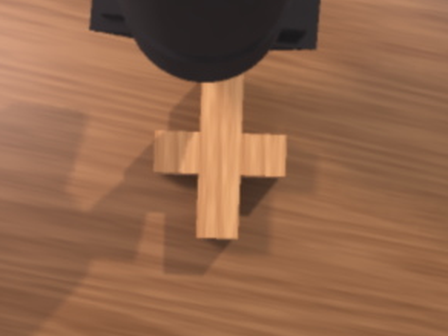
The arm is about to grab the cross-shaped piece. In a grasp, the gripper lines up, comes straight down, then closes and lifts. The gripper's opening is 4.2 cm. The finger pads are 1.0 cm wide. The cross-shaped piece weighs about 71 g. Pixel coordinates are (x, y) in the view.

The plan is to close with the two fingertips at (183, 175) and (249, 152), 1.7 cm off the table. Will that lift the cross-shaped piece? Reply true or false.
false
